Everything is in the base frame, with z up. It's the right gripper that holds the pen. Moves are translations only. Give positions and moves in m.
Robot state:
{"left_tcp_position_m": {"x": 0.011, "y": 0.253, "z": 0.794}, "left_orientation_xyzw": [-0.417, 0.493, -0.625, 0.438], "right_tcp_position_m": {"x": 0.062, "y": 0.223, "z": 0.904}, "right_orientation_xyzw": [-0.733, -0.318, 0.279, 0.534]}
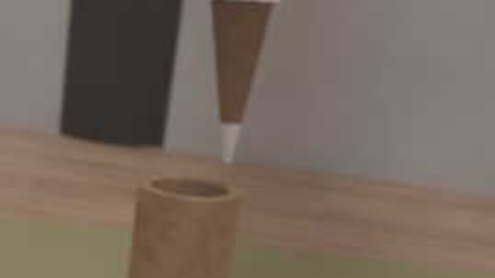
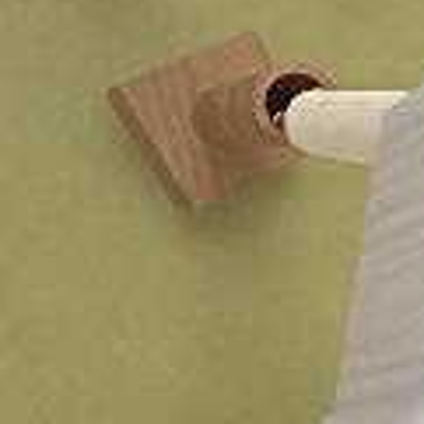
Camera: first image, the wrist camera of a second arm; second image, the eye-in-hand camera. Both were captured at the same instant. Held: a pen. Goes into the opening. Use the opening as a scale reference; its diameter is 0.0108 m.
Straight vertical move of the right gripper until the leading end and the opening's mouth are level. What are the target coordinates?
{"x": 0.062, "y": 0.223, "z": 0.901}
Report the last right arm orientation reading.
[-0.733, -0.318, 0.279, 0.534]
